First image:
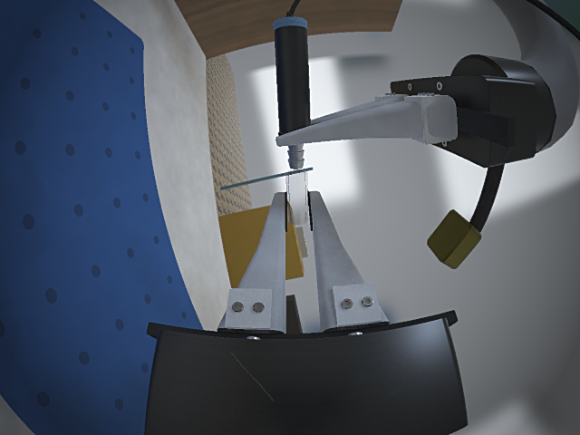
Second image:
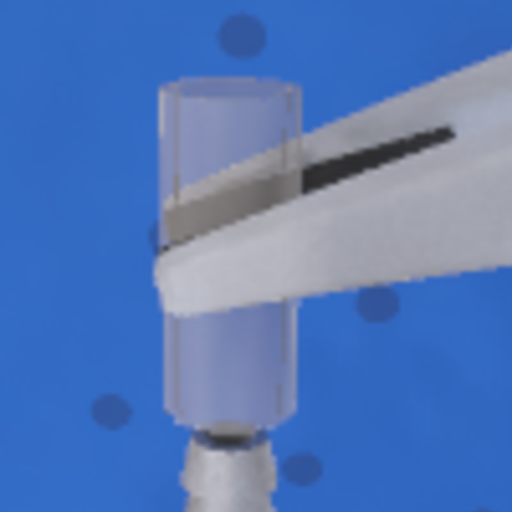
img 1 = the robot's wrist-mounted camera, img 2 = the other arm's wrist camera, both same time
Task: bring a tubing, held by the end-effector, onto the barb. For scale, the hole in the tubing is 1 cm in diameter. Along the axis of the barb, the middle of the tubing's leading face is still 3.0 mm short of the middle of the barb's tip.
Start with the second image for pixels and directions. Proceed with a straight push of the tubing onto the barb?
Yes. It's lined up and straight, so guide it straight on.
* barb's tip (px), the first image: [296, 167]
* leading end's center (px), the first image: [296, 172]
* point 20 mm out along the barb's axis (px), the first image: [297, 199]
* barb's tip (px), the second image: [229, 435]
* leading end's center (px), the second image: [229, 407]
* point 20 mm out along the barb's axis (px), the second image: [230, 237]
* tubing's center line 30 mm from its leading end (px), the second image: [231, 97]
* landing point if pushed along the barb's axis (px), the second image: [229, 435]
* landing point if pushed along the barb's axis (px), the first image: [296, 167]

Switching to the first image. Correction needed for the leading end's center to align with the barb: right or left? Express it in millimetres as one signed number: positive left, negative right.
0.0
